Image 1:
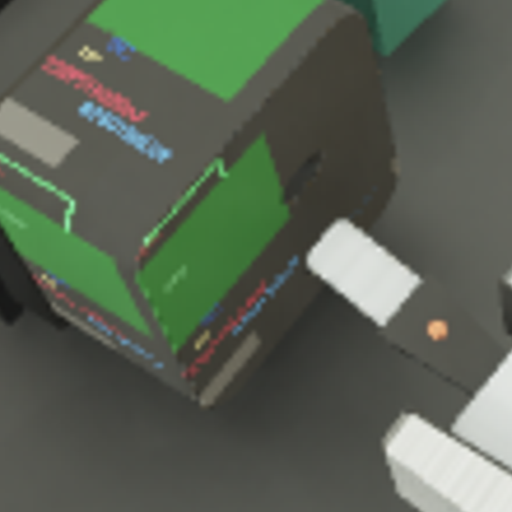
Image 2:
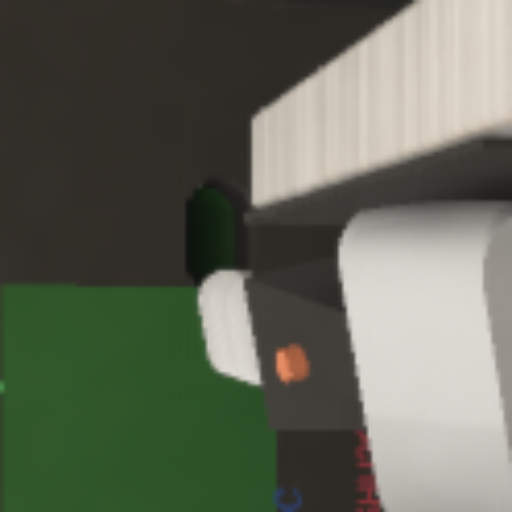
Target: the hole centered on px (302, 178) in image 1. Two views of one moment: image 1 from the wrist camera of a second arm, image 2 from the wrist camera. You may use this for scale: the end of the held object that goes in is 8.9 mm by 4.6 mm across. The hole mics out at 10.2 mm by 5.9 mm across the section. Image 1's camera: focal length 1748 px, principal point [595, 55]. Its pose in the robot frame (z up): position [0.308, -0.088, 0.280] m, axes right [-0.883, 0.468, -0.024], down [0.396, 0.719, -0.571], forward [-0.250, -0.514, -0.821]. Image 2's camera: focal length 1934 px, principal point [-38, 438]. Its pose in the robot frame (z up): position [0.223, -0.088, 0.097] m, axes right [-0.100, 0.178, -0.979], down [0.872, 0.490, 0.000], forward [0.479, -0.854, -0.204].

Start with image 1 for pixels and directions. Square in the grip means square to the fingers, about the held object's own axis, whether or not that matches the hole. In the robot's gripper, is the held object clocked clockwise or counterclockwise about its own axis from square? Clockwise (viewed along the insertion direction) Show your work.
Across its tip, its midline runs from [309, 263] to [344, 221]
Square in the fingers, that would run from [307, 261] to [346, 224]
So it's rolled about 13° counterclockwise
So: Counterclockwise
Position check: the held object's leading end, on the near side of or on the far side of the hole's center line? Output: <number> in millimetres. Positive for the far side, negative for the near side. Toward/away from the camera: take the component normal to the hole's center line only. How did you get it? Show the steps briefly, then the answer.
Image 1: tip at [327, 242], hole at [302, 178]
Image 2: tip at [228, 322], hole at [220, 237]
Let g be the gap along the axis, d the offset away from image 1's camera, and s the offset downward in image 1
s ≈ 6.7 mm
In image 1 it looks 8.2 mm out along the axis: 0.9 g + 0.43 d - 0.01 s = 8.2
In image 2 it looks -1.3 mm out along the axis: 0.35 g + 0.94 d + 0.05 s = -1.3
Solving: g = 12.2 mm, d = -6.3 mm
So: -6.3
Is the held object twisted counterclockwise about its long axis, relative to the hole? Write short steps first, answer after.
Across its tip, its midline runs from [309, 263] to [344, 221]
Matched to the hole, that would run from [307, 261] to [346, 224]
So it's rolled about 13° counterclockwise
So: Yes
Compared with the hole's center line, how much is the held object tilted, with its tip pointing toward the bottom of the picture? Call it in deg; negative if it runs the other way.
-7
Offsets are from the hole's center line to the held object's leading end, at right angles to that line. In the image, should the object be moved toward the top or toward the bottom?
Top
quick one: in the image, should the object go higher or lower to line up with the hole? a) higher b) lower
a
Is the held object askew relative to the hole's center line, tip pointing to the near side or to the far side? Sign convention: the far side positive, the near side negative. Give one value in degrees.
3
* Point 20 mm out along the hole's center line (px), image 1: [403, 236]
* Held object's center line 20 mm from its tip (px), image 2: [320, 344]
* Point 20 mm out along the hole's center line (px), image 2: [304, 211]
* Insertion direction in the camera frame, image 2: [-0.20, 0.00, 0.98]
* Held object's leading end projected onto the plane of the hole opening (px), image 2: [182, 330]
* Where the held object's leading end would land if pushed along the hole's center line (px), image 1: [265, 206]
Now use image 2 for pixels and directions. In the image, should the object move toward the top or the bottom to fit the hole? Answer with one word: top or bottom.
top
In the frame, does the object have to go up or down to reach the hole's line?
It has to go up in the frame.
